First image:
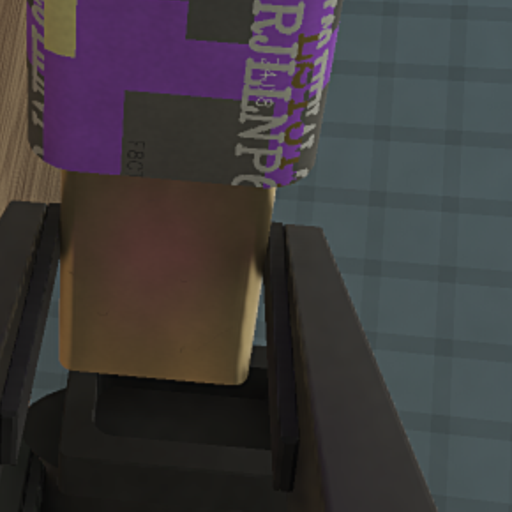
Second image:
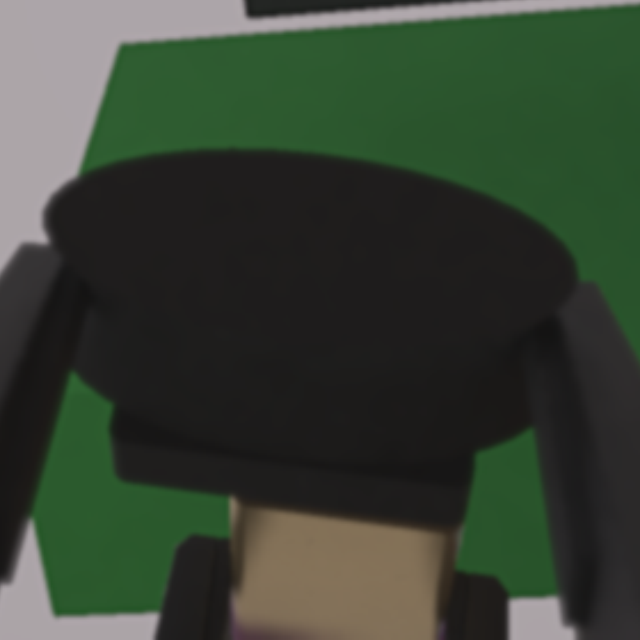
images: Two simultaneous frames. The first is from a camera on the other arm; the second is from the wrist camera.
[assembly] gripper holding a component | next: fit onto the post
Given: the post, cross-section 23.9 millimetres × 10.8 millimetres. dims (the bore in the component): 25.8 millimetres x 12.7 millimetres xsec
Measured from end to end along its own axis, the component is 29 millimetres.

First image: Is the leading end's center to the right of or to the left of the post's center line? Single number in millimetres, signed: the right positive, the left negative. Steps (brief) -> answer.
Leading end at (191, 401), post at (155, 342)
Gap along the axis ≈ 11.8 mm
Pushed straight on, it lands at (198, 346)
Its miss has a component of 43.1 px to the right
Scale that way ≈ 7.86 px/mm
Offset = 43.1 / 7.86 = 5.5 mm
So: 5.5
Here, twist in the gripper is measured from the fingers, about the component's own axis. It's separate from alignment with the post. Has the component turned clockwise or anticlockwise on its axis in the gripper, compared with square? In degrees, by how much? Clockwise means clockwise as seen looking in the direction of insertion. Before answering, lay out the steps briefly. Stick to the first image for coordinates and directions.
Across its leading end, its midline runs from (65, 389) to (318, 412)
Square in the fingers, that would run from (67, 382) to (318, 420)
So it's rolled about 4° clockwise
So: 4° clockwise
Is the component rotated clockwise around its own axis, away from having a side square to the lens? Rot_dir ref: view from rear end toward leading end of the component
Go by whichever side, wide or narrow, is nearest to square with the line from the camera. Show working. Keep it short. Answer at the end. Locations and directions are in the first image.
Across its leading end, its midline runs from (65, 389) to (318, 412)
Square to the camera, that would run from (66, 384) to (318, 417)
So it's rolled about 3° clockwise
So: Yes
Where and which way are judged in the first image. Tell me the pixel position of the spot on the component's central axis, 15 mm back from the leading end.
(184, 465)
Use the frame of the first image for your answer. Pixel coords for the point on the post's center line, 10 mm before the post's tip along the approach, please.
(151, 389)
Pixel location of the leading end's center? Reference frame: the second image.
(300, 408)
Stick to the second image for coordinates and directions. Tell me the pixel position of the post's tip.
(351, 471)
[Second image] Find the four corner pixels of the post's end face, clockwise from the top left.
(243, 408), (471, 438), (464, 537), (227, 504)
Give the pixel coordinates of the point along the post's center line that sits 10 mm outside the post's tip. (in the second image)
(355, 424)
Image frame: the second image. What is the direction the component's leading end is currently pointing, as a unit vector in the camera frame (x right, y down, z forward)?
[0.00, 0.66, 0.75]
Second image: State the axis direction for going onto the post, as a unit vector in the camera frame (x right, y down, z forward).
[0.00, 0.66, 0.75]
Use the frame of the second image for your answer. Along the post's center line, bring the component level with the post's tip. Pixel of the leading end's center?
(297, 463)
